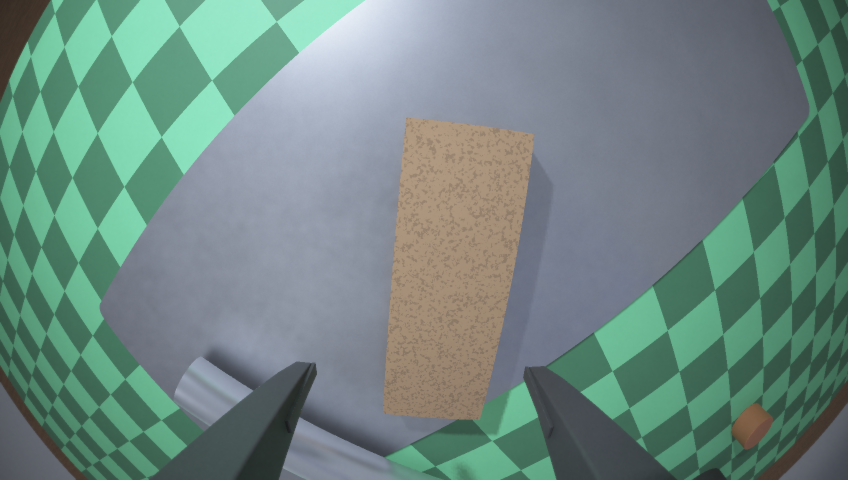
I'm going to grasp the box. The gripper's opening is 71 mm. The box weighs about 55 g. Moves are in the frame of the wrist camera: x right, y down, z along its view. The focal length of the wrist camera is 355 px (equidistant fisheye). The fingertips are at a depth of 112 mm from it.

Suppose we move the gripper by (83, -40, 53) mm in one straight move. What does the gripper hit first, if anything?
Nothing
